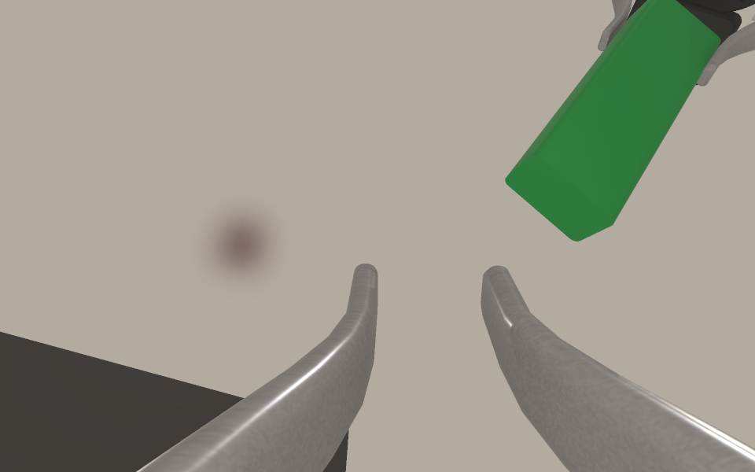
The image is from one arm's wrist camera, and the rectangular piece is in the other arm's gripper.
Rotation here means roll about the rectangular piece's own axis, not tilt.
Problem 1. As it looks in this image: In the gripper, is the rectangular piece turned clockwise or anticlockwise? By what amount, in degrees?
clockwise, 24°
